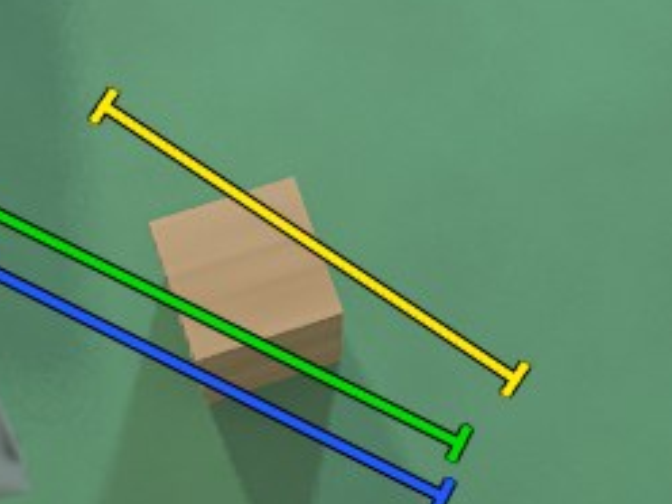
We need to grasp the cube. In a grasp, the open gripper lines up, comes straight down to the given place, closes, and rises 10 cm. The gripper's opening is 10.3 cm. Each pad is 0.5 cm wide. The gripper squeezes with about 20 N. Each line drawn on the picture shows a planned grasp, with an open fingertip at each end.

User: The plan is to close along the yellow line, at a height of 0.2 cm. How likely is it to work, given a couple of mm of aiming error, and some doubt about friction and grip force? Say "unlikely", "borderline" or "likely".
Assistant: unlikely
